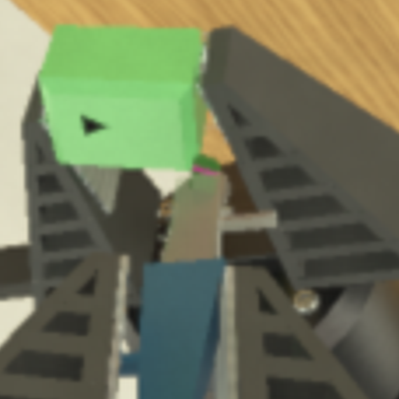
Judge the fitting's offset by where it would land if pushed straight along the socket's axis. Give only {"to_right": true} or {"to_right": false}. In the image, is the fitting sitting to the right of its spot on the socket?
{"to_right": true}
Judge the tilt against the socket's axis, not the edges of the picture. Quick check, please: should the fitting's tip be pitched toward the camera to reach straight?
Yes
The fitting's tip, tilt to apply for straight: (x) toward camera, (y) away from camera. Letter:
x
